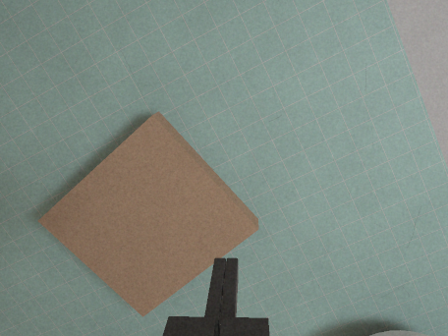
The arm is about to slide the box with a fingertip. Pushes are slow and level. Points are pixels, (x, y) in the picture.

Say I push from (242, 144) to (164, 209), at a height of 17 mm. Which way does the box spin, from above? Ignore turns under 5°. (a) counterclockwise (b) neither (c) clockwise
b
